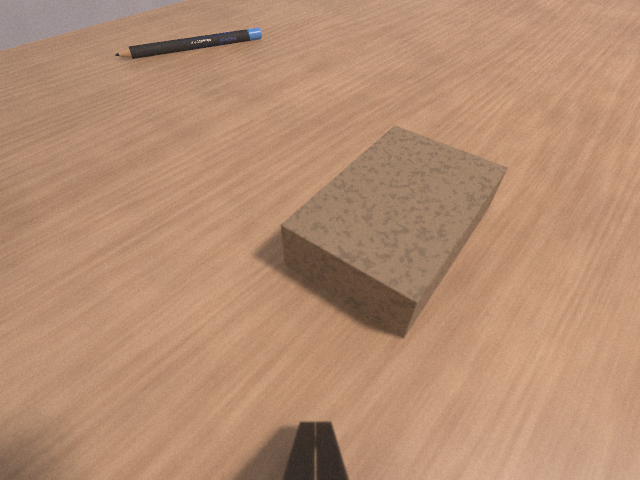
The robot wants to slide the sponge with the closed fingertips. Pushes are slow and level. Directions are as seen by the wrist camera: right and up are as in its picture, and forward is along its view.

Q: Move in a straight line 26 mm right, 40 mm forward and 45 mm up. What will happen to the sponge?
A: It slides along with almost no turn.
